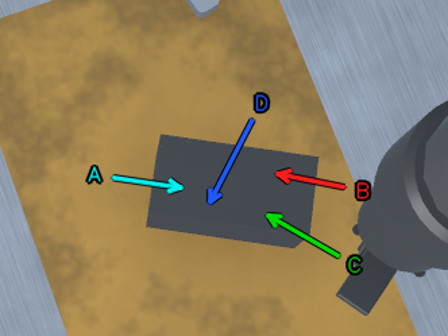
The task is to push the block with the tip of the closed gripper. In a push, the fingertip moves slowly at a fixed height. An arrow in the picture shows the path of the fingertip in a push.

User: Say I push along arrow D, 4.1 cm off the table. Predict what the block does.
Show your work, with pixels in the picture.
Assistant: The push goes from [252, 120] to [210, 201].
In the picture, it goes mostly down.
The center of mass is at [229, 193]. Projected to the push's height, it's at [231, 189].
The push's line passes left of the center of mass.
Pushing down, left of the center of mass, turns it counterclockwise.
Answer: It slides, and turns counterclockwise by about 35° (seen from above).
